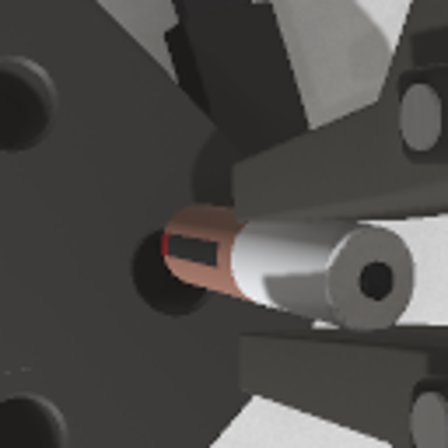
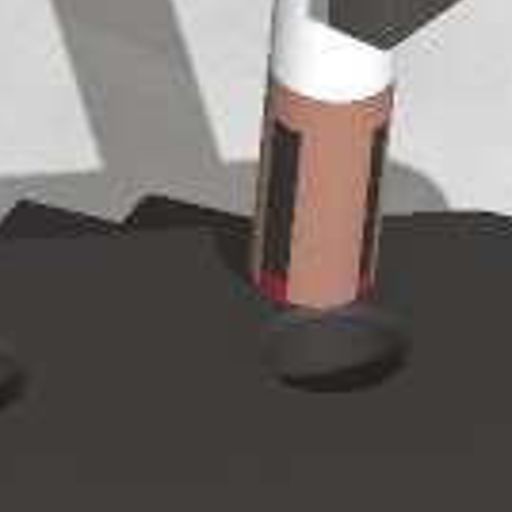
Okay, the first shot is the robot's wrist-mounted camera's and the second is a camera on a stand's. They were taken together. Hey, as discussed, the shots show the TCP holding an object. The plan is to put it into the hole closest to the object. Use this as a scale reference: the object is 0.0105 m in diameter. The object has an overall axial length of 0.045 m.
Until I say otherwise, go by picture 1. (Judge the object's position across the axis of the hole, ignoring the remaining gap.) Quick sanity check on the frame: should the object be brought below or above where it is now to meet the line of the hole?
Below

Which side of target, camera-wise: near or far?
Far.

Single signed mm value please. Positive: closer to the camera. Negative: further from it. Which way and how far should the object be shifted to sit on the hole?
1

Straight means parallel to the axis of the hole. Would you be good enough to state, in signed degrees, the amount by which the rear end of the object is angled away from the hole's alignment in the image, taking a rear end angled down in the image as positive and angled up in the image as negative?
+7°

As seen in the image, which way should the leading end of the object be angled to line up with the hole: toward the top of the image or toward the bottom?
bottom
